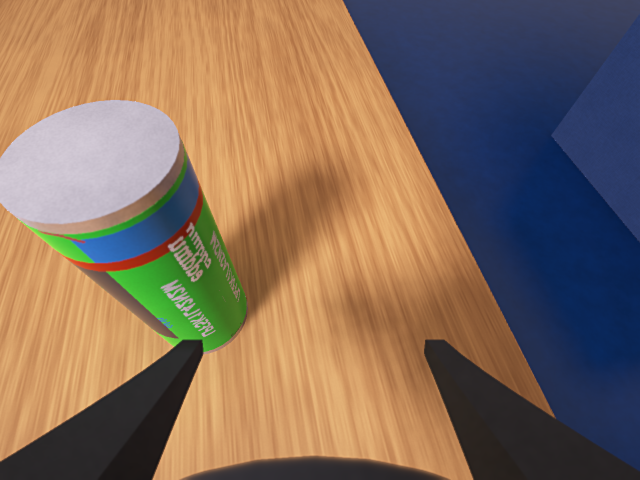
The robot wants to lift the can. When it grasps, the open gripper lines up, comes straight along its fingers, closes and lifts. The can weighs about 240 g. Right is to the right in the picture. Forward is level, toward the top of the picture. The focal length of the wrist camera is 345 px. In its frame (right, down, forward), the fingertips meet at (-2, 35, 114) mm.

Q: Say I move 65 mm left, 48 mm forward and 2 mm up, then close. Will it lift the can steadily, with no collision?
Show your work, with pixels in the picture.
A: Open fingertips: (58, 222) and (243, 223)
Their height above the table: 97 mm
Way in: clear.
The fingers overlap it by 37 mm from their tips.
Width at the pads: 52 mm
Once gripped, the pads press on it head-on.
Weight: about 240 g
Center of mass: (168, 260)
The pads can hold that.
Answer: Yes
